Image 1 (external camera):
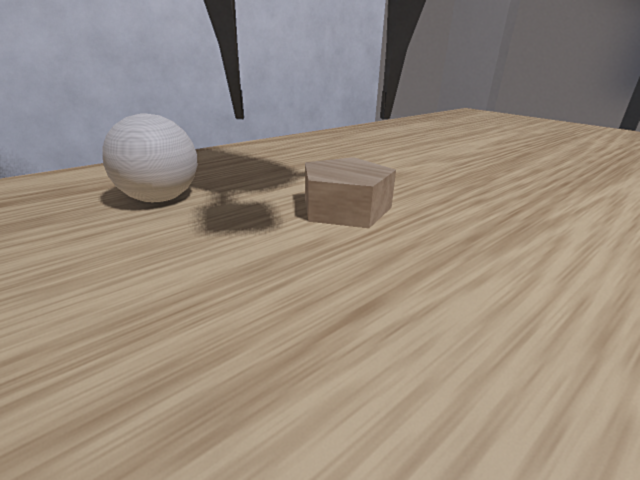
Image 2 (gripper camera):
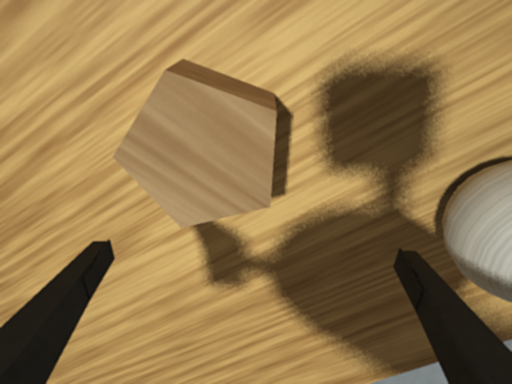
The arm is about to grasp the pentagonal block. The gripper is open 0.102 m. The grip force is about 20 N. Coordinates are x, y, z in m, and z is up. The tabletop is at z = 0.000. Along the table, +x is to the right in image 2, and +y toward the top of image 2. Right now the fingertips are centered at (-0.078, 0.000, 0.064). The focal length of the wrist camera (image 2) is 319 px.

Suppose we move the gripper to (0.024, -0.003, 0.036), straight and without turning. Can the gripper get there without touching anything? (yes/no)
no
